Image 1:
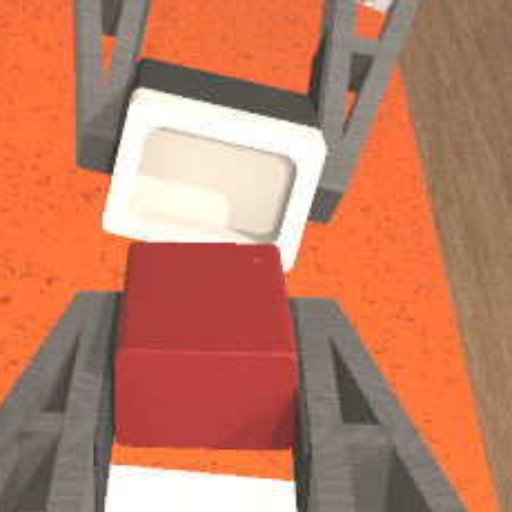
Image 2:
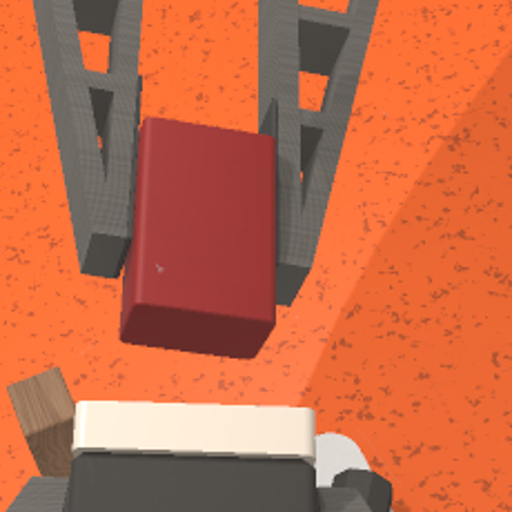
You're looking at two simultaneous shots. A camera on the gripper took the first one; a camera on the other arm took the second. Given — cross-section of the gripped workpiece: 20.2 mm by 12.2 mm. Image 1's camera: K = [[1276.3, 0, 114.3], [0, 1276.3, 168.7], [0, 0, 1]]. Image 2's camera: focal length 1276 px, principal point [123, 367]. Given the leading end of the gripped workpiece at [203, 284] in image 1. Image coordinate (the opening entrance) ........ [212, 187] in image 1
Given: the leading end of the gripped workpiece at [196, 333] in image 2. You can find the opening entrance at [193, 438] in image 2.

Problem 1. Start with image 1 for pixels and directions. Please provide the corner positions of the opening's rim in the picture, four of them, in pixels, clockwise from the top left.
[148, 122], [301, 158], [275, 250], [125, 216]

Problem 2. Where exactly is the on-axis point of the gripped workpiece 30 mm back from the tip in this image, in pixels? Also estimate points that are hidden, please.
[204, 394]

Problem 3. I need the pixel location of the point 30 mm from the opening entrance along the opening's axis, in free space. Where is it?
[216, 270]

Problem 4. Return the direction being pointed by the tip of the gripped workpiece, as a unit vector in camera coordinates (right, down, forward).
[0.06, -0.33, 0.94]

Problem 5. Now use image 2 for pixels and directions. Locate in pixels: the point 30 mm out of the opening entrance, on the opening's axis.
[200, 240]

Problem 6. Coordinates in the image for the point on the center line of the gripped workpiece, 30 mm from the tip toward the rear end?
[201, 157]

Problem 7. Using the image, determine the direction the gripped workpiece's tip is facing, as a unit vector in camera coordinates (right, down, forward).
[-0.05, 0.89, -0.45]

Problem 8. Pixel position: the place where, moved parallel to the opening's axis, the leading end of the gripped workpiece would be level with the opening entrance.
[192, 459]

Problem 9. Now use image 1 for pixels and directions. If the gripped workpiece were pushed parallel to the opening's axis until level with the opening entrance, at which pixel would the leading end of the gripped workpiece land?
[202, 230]

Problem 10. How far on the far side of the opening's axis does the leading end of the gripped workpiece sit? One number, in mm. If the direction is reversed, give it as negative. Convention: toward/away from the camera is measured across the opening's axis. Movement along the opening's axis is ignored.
+6.7

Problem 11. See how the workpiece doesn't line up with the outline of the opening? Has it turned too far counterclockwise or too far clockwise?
counterclockwise

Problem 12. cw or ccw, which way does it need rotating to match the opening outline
cw

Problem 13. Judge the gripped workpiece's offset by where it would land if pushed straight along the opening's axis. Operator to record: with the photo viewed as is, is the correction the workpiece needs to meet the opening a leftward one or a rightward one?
Rightward

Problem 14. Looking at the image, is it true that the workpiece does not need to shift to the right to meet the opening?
No
